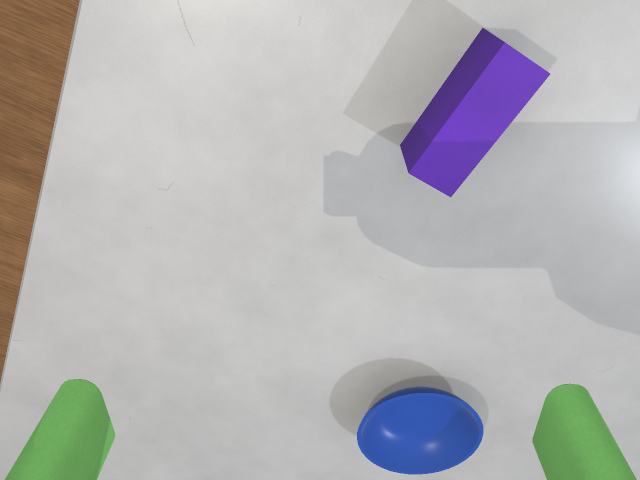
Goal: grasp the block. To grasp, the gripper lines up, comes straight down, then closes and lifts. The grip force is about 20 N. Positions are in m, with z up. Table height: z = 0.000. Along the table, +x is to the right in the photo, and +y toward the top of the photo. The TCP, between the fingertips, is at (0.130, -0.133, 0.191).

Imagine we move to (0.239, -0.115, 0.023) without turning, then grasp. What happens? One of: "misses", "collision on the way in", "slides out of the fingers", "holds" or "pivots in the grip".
collision on the way in
